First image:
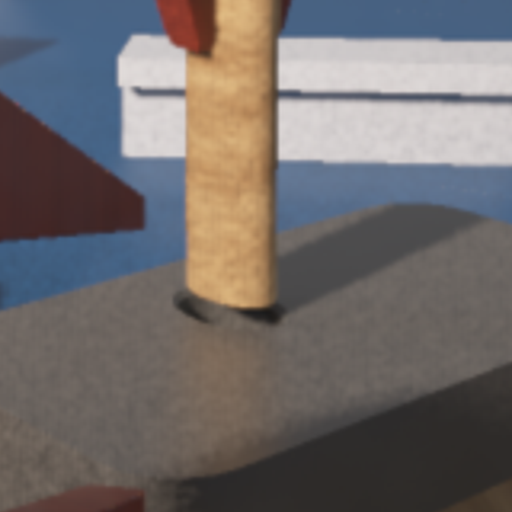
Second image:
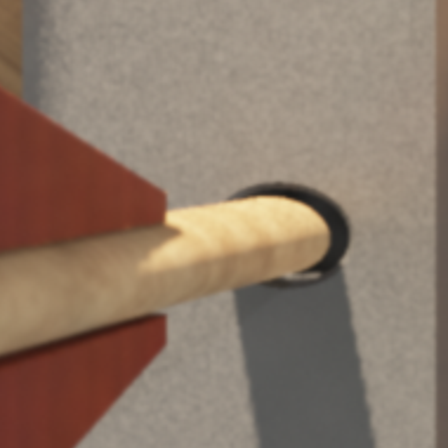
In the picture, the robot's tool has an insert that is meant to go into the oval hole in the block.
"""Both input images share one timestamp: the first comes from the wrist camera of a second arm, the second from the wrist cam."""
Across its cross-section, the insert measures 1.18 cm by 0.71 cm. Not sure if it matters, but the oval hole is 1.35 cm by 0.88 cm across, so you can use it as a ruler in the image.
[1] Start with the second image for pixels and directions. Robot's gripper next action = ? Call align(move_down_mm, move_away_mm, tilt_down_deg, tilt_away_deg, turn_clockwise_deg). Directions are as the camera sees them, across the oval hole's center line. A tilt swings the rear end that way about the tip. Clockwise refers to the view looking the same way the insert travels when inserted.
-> align(0.1, -0.2, 0, 0, 0)
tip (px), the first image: (230, 290)
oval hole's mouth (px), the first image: (229, 307)
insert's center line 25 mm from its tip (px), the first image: (231, 59)
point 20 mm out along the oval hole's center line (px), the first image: (230, 125)
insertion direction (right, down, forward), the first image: [0.01, 0.96, 0.27]
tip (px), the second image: (270, 236)
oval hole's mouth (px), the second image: (281, 235)
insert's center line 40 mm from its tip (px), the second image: (43, 284)
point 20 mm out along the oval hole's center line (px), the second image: (186, 255)
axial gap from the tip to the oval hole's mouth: 2.0 mm
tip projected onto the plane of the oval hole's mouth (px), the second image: (278, 234)
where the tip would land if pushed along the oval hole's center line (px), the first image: (230, 308)
